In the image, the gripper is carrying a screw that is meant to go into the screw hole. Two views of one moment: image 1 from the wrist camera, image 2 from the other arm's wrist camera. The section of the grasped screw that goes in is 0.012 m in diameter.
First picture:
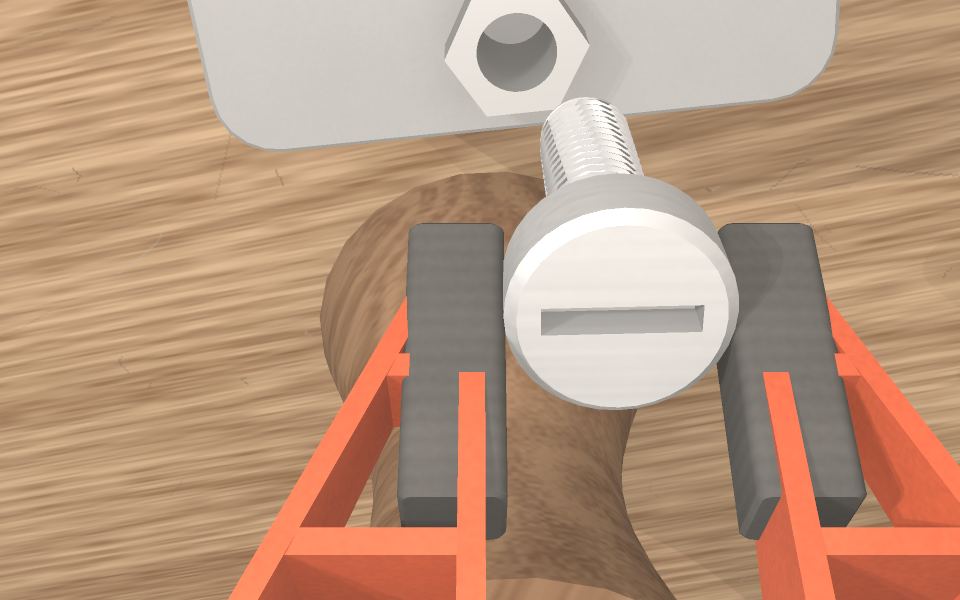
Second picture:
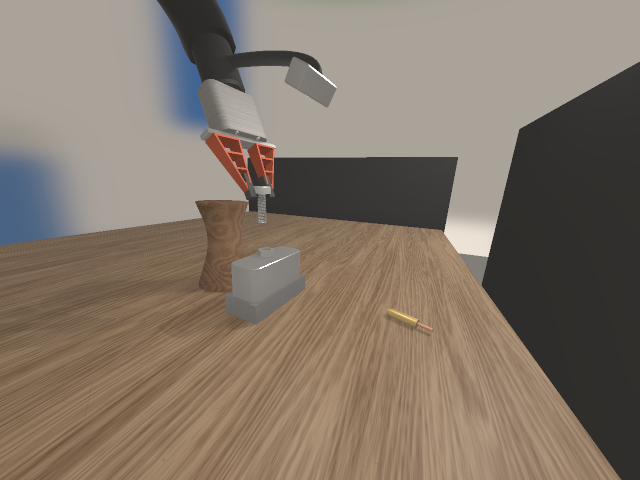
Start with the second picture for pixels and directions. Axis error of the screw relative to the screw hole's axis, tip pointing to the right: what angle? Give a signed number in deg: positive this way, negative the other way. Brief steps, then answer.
Tip at [262, 222]
30 mm back along its center line: [261, 199]
If it were straight, that would be at [261, 199]
The difference has a component of 0.1 px to the right
At about 0.79 px/mm, that's 0.1 / 0.79 = 0.1 mm
Its back end leans asin(0.1 / 30) = 0° that way
Answer: 0

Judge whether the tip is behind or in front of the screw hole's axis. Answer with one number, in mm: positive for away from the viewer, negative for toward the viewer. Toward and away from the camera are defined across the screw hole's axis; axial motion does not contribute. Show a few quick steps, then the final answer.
The second picture: tip at [262, 222], screw hole at [266, 249]
The first picture: tip at [584, 137], screw hole at [516, 53]
Let g be the gap along the axis, d the offset away from the second picture's camera, and s the offset to the right in the second picture
s ≈ -4.8 mm
In the second picture it looks 35.6 mm out along the axis: 0.96 g + 0.27 d = 35.6
In the first picture it looks 7.2 mm across the axis (right is positive): -0.79 d - 0.61 s = 7.2
Solving: g = 38.6 mm, d = -5.4 mm
Answer: -5.4

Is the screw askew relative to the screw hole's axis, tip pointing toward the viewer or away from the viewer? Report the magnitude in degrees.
toward, 1°
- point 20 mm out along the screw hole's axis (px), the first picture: [522, 94]
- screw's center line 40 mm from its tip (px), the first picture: [615, 286]
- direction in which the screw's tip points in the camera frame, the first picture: [0.00, -0.50, 0.87]
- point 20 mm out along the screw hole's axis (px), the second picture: [265, 235]
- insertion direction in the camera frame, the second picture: [-0.04, 0.97, 0.25]
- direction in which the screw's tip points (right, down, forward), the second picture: [-0.04, 0.97, 0.23]
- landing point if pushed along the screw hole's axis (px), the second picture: [262, 250]
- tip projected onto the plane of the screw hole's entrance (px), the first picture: [561, 48]
